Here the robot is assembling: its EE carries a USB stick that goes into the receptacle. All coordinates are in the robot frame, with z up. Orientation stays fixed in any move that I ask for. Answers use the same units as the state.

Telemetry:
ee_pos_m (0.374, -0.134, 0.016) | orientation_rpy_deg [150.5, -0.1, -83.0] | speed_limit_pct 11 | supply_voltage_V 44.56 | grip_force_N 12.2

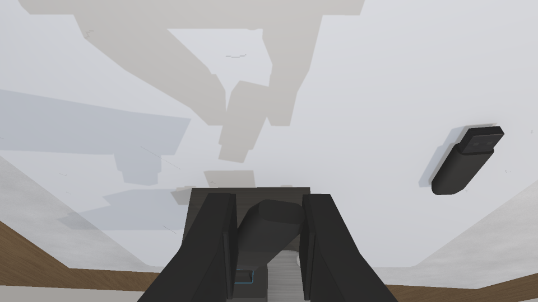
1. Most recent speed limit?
11%
